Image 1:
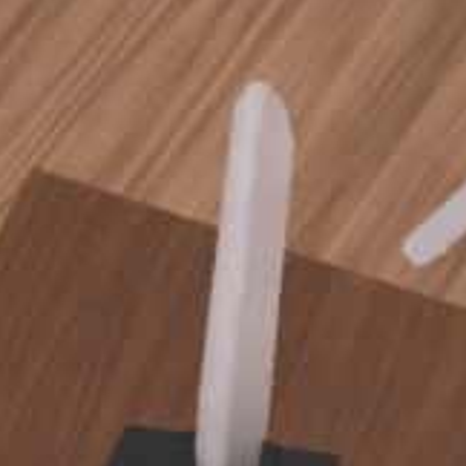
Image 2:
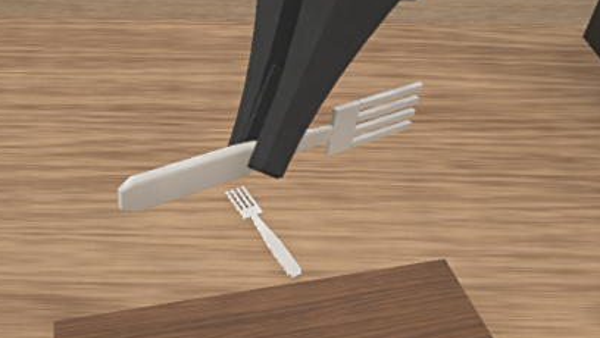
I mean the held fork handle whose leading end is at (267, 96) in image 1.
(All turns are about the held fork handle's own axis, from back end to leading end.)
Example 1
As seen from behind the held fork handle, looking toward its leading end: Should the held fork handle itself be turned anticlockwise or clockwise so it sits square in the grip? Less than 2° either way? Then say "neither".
clockwise
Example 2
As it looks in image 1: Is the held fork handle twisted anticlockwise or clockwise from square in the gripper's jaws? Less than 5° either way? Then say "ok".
anticlockwise
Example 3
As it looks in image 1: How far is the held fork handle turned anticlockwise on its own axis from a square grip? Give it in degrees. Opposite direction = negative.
23.8
